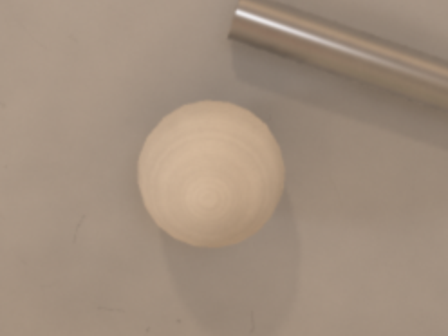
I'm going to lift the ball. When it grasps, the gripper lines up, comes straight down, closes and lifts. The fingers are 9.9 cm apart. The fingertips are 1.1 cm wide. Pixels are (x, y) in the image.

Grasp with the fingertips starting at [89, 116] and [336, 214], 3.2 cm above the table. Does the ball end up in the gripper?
Yes
